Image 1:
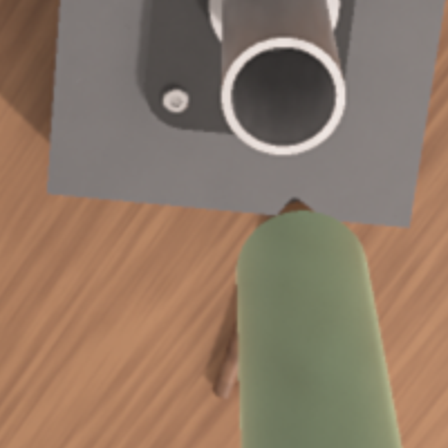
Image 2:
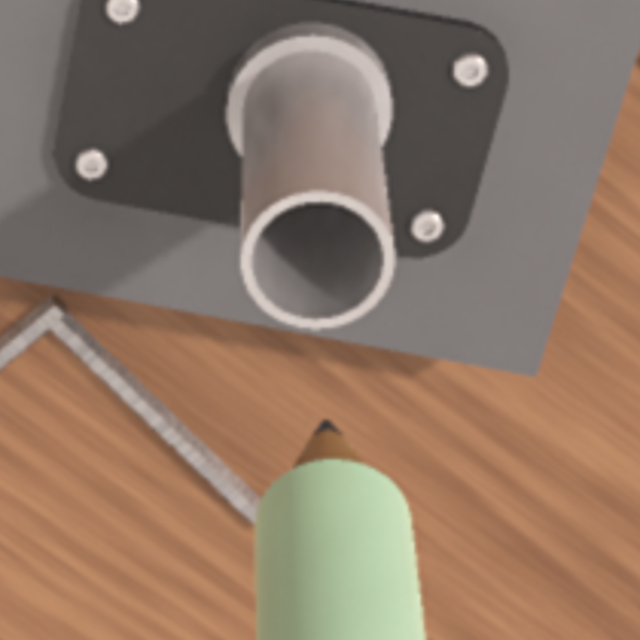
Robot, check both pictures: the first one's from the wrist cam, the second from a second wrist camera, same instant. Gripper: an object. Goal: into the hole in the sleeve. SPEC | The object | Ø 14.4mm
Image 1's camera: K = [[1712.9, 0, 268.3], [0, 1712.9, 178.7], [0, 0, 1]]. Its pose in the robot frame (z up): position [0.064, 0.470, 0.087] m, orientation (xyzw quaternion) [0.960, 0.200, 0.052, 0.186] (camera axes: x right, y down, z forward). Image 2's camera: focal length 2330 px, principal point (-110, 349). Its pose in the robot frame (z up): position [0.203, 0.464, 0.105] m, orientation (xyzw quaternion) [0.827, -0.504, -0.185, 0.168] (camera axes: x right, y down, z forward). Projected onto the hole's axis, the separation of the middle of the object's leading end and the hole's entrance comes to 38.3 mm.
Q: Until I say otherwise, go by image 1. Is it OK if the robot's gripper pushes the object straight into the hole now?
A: Yes. It's lined up and straight, so slide it straight in.
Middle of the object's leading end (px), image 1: (294, 203)
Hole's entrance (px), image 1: (283, 97)
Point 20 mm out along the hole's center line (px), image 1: (288, 148)
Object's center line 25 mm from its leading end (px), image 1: (304, 295)
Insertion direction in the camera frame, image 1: [-0.03, -0.38, 0.93]
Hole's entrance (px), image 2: (317, 261)
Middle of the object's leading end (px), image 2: (326, 426)
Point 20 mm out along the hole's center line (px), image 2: (321, 341)
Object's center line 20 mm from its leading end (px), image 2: (332, 532)
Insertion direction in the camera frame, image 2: [0.14, -0.46, 0.87]
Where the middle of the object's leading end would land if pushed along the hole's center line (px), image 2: (317, 260)
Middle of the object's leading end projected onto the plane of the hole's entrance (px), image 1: (283, 96)
